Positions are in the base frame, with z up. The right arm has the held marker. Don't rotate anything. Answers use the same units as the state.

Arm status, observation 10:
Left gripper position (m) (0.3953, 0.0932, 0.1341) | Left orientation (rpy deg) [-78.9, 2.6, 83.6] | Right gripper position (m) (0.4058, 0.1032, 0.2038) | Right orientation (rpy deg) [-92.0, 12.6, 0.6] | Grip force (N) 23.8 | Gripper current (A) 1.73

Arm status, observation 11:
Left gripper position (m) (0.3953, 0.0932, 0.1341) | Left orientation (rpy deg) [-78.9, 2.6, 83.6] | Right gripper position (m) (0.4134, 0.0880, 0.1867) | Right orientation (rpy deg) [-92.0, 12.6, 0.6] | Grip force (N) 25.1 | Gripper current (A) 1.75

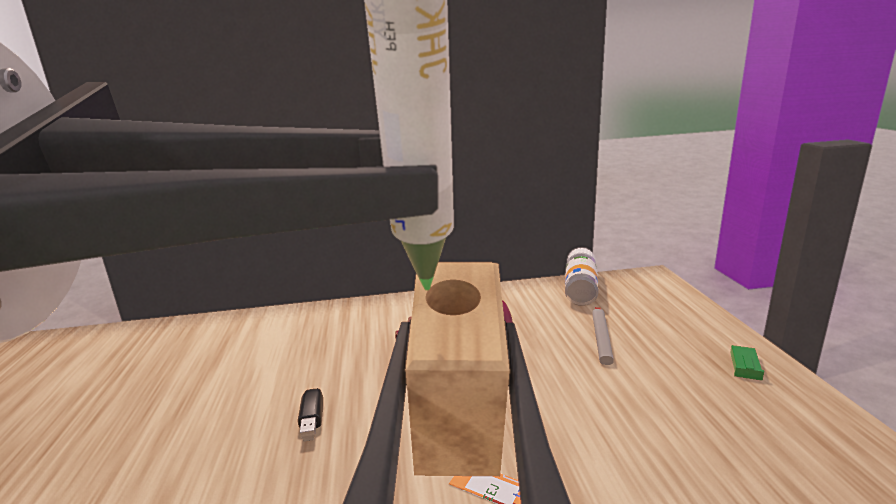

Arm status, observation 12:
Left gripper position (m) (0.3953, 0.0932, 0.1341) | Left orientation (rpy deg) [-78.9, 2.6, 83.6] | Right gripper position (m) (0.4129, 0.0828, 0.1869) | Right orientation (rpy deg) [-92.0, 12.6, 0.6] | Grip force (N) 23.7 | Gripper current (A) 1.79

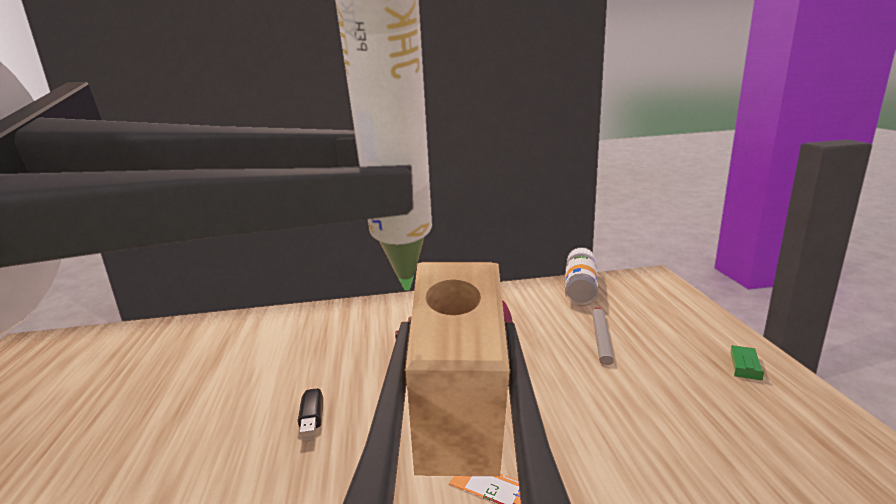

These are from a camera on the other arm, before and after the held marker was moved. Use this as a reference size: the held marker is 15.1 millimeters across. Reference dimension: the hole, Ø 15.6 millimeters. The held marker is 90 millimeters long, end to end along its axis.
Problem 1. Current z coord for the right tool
0.1869
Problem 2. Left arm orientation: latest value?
[-78.9, 2.6, 83.6]
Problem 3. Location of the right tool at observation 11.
(0.4134, 0.0880, 0.1867)
